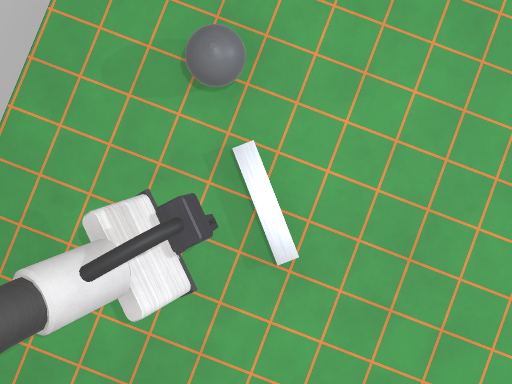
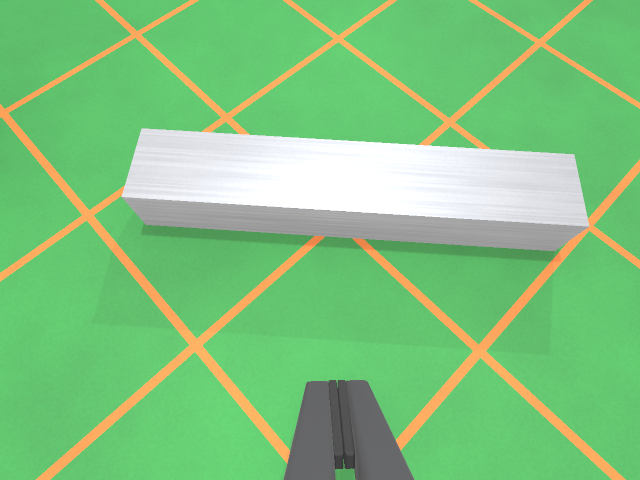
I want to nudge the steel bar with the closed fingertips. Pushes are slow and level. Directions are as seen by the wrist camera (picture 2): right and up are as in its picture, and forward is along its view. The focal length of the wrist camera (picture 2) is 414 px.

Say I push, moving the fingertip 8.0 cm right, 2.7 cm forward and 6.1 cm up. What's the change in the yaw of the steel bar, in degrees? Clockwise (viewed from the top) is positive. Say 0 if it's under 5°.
-16

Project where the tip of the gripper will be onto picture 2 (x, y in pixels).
[576, 172]

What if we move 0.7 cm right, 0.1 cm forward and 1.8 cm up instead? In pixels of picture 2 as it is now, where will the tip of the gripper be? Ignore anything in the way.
[364, 319]

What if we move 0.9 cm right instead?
[369, 386]

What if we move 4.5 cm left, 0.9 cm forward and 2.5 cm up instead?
[176, 285]

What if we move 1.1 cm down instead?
[336, 428]
